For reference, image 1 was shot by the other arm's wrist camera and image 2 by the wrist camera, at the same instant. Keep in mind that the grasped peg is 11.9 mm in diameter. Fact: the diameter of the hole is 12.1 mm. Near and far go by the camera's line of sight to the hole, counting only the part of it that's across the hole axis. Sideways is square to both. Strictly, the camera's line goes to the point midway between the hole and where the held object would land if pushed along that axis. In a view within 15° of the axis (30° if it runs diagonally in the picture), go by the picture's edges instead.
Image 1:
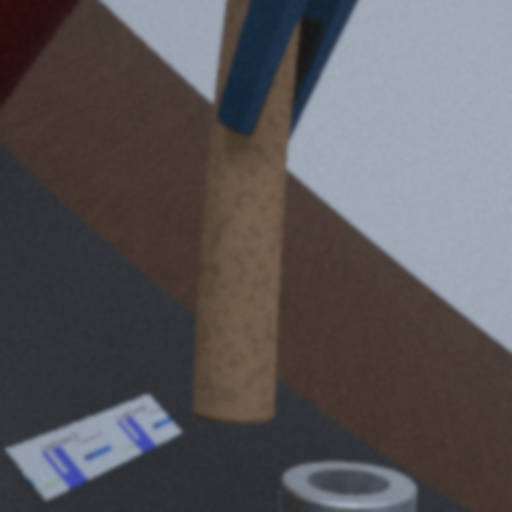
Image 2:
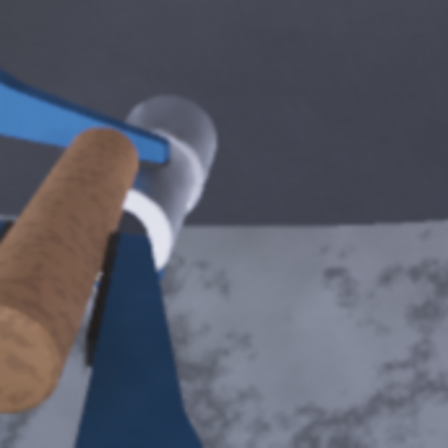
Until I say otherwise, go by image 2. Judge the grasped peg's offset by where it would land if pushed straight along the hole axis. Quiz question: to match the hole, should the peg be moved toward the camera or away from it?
Away from it
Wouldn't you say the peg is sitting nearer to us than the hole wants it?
Yes
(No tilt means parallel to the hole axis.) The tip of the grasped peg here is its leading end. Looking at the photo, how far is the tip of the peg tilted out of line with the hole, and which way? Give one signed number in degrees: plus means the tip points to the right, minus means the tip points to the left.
-3°
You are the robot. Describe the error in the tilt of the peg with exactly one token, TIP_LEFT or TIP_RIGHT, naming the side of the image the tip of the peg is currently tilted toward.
TIP_LEFT
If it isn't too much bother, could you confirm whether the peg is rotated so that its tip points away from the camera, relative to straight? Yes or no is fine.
Yes
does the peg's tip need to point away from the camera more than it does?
no
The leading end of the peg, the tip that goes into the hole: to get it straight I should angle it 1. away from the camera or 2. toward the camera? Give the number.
2
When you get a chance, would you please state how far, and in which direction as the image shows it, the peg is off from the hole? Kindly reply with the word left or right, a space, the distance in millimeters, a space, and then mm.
left 9.0 mm
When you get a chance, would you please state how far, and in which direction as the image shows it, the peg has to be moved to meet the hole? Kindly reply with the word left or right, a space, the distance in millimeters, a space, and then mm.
right 9.0 mm
